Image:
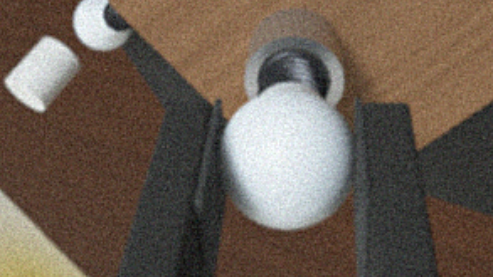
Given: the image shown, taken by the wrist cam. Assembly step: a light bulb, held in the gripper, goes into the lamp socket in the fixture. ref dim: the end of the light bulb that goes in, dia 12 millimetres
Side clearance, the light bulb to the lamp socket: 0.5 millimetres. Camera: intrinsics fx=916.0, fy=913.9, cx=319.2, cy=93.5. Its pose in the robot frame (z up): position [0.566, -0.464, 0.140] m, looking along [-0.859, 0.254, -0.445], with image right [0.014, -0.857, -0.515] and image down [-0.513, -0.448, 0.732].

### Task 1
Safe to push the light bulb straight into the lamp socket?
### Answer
Yes. It's lined up and straight, so push it straight in.
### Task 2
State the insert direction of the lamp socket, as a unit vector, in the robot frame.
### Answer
[-0.50, 0.44, -0.75]
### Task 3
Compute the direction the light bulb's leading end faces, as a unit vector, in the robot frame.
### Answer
[-0.50, 0.44, -0.74]
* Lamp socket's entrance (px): (294, 81)
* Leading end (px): (292, 80)
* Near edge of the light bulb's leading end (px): (294, 50)
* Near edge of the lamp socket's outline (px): (296, 48)
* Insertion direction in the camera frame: [0.00, -0.49, 0.87]
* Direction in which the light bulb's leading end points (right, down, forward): [0.00, -0.48, 0.88]
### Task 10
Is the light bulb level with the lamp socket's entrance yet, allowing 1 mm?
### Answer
Yes
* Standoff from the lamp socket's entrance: 0 mm
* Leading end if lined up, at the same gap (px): (294, 82)
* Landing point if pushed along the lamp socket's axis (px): (292, 79)
